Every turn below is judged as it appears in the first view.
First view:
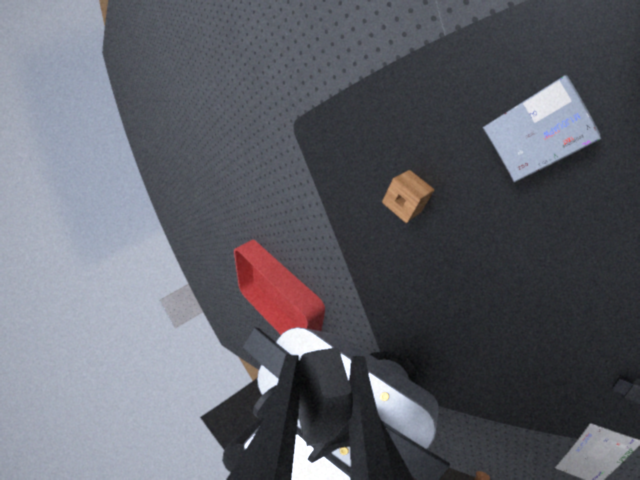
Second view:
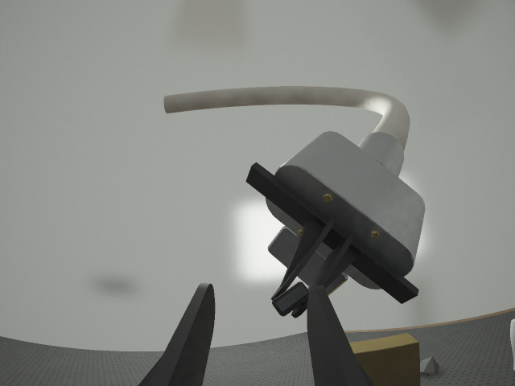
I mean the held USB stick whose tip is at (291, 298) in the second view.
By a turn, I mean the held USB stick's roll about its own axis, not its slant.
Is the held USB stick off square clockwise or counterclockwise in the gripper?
Counterclockwise
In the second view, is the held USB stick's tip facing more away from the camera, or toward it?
Toward
